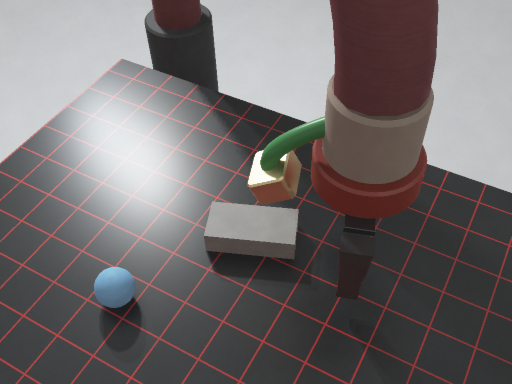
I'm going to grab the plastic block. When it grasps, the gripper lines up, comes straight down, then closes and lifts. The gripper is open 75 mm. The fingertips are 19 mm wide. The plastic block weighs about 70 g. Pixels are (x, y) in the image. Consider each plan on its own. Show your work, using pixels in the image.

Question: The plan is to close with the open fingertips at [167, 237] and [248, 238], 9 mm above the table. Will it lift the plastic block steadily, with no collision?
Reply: Way in: a finger hits the plastic block at [248, 221].
Answer: No.

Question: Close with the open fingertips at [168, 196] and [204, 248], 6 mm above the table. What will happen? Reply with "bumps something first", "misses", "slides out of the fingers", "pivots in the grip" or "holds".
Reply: Way in: a finger hits the plastic block at [212, 233].
Answer: bumps something first
